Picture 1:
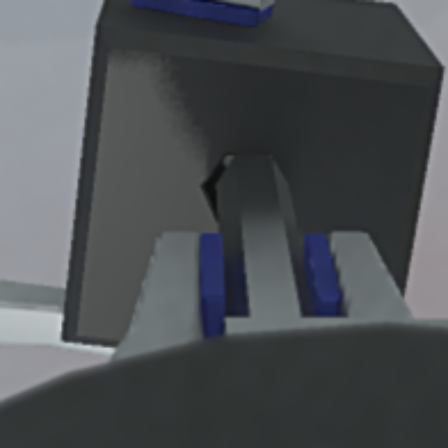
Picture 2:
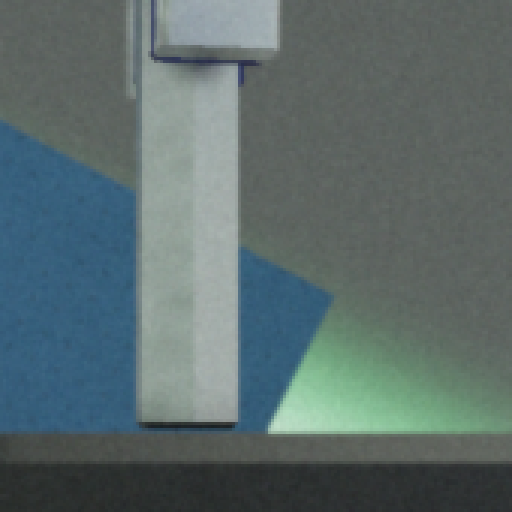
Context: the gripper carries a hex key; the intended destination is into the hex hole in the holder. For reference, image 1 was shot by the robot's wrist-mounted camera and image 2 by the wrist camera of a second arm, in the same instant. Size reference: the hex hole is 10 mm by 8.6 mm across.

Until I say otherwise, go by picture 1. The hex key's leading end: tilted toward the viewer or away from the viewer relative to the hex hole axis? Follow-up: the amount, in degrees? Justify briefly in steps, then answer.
If it were straight, the hex key would be seen about 17° from end-on
It's seen about 17° from end-on
Its rear end leans 17 - 17 = 0°
Answer: 0 deg
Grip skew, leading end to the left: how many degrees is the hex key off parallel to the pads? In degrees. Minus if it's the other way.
0
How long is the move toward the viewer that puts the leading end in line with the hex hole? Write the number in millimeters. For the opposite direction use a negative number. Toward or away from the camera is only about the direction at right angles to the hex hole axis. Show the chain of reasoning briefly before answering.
Picture 1: leading end at x=252, y=183, hex hole at x=242, y=190
Picture 2: leading end at x=186, y=429, hex hole at x=201, y=434
Let g be the gap along the axis, d the offset away from picture 1's camera, and s the offset to the right in picture 1
s ≈ 1.3 mm
In picture 1 it looks -0.8 mm out along the axis: 0.3 g + 0.95 d - 0.01 s = -0.8
In picture 2 it looks 0.5 mm out along the axis: 1.0 g - 0.01 s = 0.5
Solving: g = 0.5 mm, d = -1.0 mm
Answer: -1.0
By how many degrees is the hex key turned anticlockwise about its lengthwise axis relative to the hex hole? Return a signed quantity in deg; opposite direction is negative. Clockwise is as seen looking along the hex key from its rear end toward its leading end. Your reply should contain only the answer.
7
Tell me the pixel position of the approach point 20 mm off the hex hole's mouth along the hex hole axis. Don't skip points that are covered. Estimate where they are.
x=248, y=243
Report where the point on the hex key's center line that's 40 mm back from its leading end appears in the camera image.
x=267, y=301
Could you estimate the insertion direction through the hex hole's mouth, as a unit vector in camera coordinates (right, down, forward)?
[0.02, -0.26, 0.97]
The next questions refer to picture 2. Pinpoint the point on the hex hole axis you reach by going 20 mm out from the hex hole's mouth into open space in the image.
x=201, y=189
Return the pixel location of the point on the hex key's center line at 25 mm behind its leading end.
x=186, y=124
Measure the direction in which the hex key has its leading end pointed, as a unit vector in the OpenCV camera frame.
[0.00, 1.00, 0.00]
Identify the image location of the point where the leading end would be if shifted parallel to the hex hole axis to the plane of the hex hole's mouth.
x=186, y=434
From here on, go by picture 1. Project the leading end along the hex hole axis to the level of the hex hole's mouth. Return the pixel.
x=252, y=182
